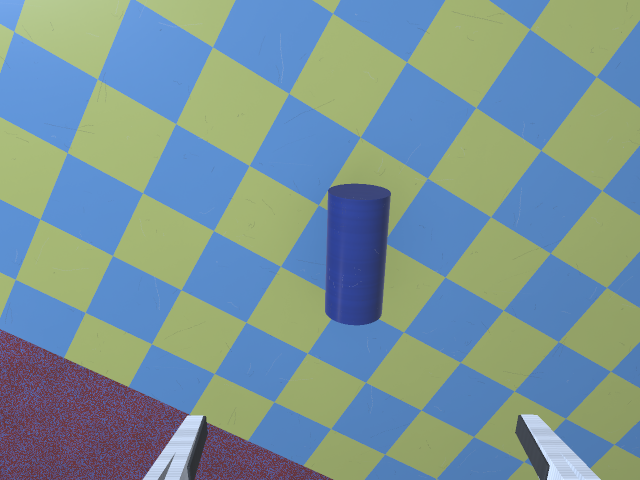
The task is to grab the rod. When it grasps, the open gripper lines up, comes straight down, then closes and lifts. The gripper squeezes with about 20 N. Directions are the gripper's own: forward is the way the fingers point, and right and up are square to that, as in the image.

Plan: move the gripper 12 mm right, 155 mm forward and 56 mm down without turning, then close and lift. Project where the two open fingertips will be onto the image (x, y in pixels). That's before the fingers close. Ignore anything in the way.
(294, 310) and (419, 310)

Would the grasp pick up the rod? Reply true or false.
true

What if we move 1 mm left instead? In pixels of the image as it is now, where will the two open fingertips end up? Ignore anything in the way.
(202, 424) and (511, 423)

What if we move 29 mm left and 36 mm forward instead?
(135, 339) and (374, 338)
